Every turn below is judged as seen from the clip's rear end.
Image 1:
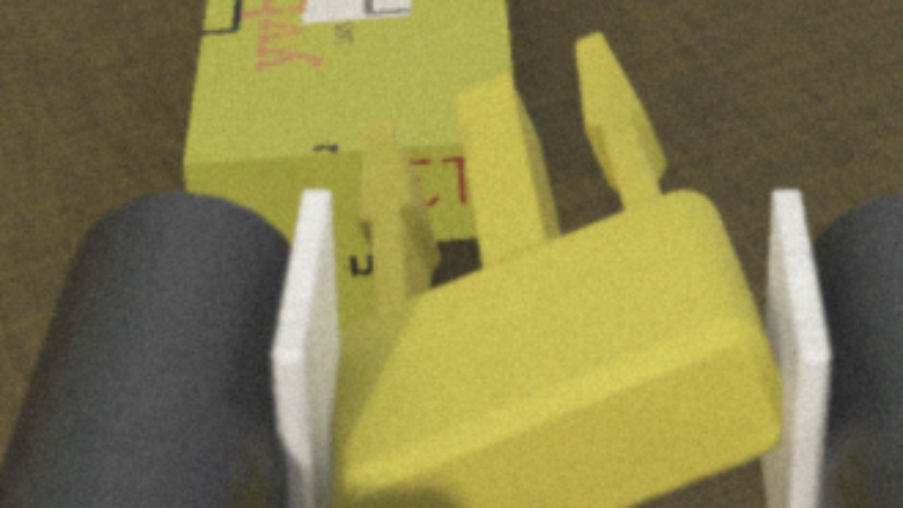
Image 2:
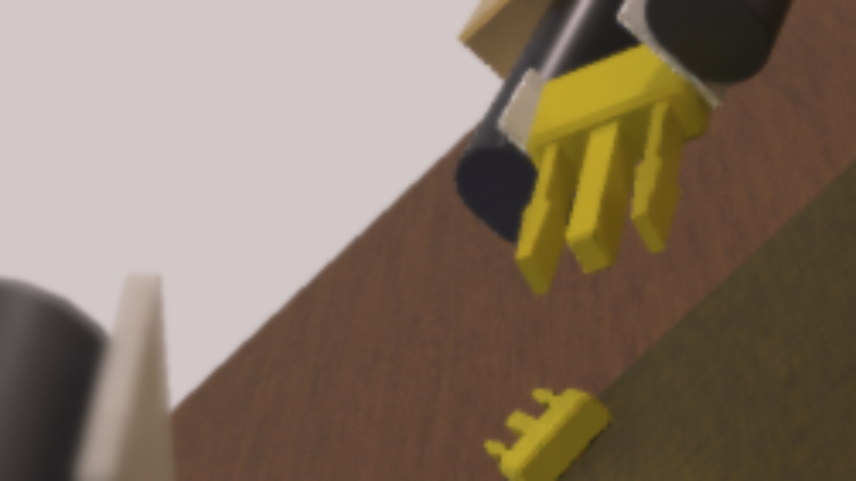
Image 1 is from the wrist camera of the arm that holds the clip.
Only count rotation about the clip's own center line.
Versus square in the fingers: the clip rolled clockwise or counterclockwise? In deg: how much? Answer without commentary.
counterclockwise, 22 deg

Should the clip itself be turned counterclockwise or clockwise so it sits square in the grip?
clockwise
